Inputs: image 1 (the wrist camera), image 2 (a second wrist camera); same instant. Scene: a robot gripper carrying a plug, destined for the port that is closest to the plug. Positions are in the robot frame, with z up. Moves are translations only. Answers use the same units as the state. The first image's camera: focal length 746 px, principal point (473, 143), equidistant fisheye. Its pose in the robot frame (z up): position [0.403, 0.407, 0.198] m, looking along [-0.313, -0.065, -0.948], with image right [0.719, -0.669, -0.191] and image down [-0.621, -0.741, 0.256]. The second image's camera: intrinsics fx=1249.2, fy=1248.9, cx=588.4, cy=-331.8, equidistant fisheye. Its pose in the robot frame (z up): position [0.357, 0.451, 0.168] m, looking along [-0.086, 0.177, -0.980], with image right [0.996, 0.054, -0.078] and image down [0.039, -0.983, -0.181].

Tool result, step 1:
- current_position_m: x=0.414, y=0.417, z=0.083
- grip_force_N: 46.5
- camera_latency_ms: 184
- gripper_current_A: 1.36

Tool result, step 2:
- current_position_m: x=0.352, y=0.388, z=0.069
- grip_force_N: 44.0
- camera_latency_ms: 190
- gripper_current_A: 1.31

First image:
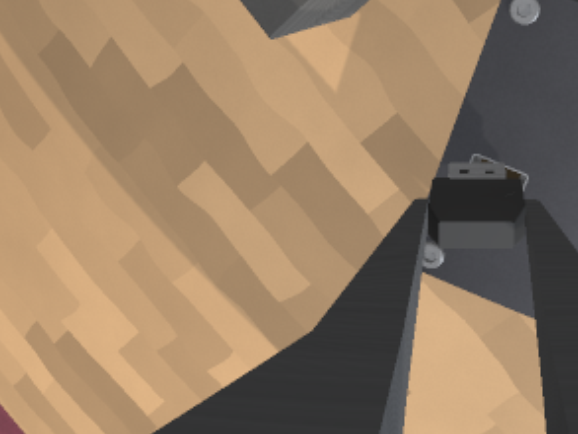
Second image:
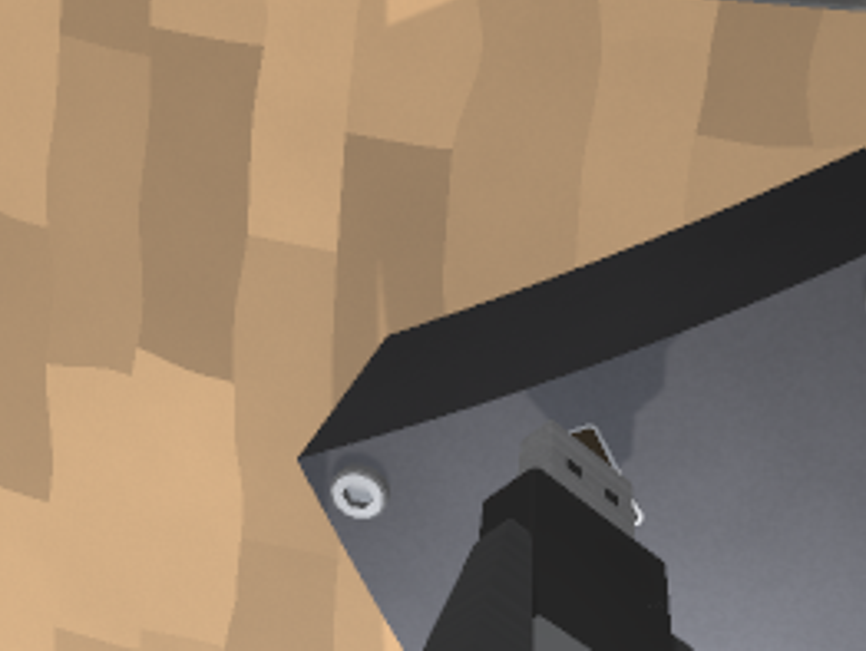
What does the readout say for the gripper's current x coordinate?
0.352
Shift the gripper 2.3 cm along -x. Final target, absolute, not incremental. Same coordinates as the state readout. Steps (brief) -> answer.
Now at x=0.352, y=0.388, z=0.069
Move by x=-0.023, y=0.000, z=0.000
x: 0.352 - 0.023 = 0.329
y: 0.388 + 0.000 = 0.388
z: 0.069 + 0.000 = 0.069
Answer: x=0.329, y=0.388, z=0.069
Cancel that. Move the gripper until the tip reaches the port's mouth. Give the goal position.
x=0.354, y=0.384, z=0.066
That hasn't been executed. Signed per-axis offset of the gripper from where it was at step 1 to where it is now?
x=-0.062, y=-0.029, z=-0.014
